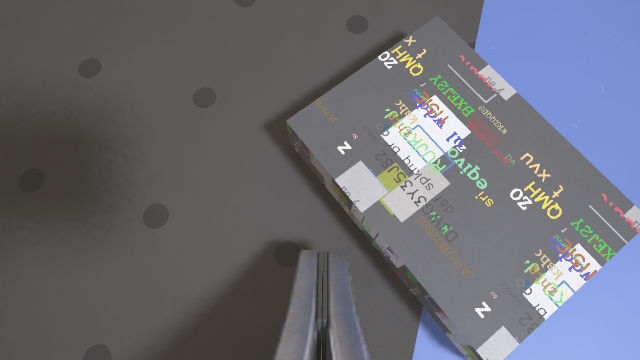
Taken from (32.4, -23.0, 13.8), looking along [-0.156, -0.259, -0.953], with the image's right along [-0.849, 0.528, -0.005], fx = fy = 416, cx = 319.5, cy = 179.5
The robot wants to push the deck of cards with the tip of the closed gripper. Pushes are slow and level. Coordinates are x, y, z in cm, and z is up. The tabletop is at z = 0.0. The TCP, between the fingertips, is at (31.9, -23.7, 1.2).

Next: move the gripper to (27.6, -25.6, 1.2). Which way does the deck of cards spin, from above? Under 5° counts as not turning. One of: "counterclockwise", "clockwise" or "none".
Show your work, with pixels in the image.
The push goes from (322, 280) to (404, 159).
In the image, it goes mostly up.
The center of mass is at (452, 178).
The push's line passes left of the center of mass.
Pushing up, left of the center of mass, turns it clockwise.
Answer: clockwise
